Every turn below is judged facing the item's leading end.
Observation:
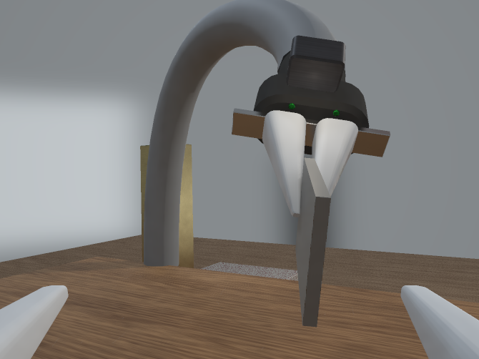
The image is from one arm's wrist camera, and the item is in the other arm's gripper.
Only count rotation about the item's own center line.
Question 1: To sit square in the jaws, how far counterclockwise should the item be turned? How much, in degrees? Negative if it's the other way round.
-4.1
